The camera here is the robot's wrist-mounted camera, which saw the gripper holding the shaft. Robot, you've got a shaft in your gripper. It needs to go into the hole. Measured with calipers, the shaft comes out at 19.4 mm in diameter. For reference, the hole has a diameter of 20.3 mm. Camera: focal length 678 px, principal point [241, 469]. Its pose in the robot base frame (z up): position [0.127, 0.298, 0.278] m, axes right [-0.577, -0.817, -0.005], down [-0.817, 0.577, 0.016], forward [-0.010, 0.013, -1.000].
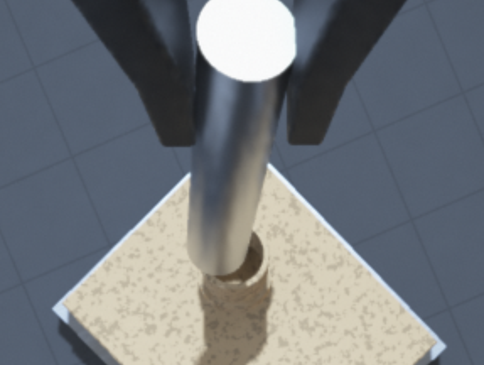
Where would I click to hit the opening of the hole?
[234, 253]

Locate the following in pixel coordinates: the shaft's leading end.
[216, 246]

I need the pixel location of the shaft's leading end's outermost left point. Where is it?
[186, 247]

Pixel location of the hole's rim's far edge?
[231, 223]

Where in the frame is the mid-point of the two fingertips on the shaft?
[241, 103]

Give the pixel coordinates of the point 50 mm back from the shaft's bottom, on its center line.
[230, 151]

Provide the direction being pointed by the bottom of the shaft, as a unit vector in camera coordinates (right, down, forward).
[-0.10, 0.14, 0.98]

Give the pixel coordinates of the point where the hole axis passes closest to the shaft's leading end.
[233, 240]

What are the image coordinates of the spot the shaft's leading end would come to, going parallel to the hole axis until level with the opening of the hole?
[218, 259]

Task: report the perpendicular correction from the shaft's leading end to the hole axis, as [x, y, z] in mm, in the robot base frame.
[-1.5, -5.4, 0.0]

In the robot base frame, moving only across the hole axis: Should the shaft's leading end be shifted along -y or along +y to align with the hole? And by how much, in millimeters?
-y, 5.4 mm

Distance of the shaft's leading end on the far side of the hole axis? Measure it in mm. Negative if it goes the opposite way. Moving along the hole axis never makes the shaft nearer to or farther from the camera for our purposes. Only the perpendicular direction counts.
-1.4

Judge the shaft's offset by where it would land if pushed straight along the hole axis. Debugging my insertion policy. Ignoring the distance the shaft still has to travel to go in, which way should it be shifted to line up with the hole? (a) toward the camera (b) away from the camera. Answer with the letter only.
b

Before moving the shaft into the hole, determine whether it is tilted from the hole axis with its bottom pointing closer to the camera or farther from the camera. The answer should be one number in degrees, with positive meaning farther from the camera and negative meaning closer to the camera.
-8

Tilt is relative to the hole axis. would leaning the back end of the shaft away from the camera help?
no

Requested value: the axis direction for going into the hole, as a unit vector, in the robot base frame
[0.00, 0.00, -1.00]

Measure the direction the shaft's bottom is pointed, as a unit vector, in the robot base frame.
[-0.06, 0.18, -0.98]

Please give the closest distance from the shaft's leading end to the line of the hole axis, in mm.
5.6 mm
